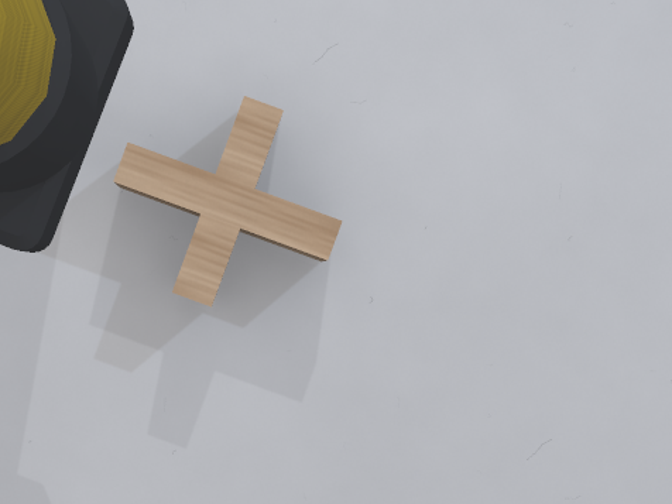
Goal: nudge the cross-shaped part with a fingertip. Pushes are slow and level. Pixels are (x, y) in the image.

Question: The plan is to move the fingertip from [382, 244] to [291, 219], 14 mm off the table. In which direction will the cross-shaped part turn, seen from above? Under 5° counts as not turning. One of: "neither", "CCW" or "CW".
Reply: neither

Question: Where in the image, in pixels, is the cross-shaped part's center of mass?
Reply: [227, 203]

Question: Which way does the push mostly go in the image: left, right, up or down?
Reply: left
